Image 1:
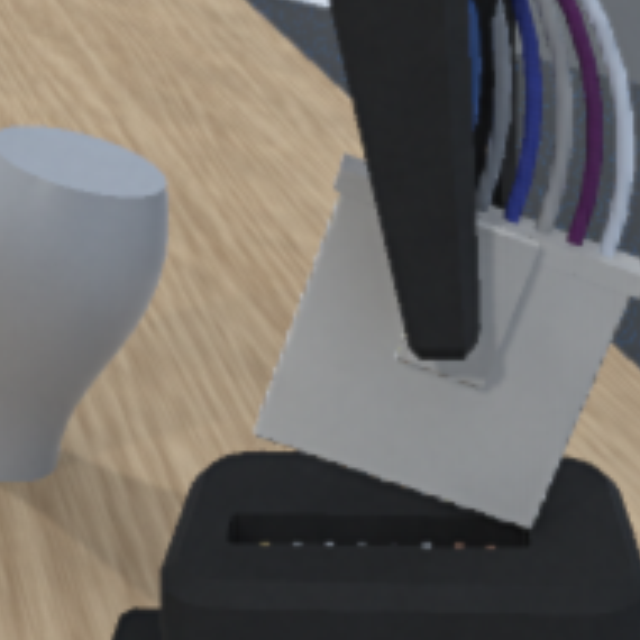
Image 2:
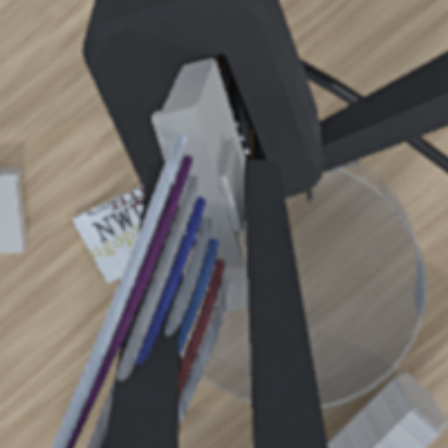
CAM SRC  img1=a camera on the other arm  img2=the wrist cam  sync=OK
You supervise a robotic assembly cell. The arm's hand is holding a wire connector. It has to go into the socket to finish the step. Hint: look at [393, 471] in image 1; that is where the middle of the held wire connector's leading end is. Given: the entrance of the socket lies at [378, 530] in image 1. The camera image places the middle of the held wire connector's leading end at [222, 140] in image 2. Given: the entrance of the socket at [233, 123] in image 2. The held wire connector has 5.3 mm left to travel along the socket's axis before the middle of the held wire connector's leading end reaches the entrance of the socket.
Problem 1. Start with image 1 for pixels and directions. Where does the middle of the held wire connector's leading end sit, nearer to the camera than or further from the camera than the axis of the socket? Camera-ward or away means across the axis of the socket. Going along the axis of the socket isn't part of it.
Further

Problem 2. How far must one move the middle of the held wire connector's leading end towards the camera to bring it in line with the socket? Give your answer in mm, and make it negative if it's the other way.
1.3

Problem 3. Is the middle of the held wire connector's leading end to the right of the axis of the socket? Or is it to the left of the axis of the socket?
Right

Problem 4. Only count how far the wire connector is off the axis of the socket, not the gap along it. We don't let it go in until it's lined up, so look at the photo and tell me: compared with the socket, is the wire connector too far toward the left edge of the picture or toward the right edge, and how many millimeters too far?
Toward the right edge, 1.3 mm

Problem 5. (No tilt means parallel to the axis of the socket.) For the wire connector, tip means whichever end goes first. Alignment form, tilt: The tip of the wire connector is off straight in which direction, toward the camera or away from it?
The tip is off straight by 2.0° away from the camera.

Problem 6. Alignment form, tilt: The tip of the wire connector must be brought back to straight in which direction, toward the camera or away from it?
The tip must be brought back 2.0° toward the camera.

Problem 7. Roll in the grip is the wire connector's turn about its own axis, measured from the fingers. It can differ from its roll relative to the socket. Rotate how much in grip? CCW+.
-16.6°

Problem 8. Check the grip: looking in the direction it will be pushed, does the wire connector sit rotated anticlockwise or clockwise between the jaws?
It sits rotated anticlockwise between the jaws.

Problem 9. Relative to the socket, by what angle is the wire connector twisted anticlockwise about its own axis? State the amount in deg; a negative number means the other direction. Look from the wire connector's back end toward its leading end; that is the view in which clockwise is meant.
-0.2

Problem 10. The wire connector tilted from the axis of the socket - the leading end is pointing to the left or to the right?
Left

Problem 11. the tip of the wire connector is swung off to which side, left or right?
left
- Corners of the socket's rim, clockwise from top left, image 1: [232, 512], [526, 517], [531, 548], [223, 543]
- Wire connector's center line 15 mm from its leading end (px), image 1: [450, 327]
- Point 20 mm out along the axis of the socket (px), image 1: [380, 323]
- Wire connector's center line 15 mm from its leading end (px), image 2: [212, 178]
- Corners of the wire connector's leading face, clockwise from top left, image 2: [181, 65], [214, 57], [262, 214], [230, 222]
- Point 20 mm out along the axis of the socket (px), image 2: [231, 211]
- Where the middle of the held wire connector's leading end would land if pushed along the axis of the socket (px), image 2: [223, 119]
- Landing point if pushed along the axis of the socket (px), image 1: [392, 524]
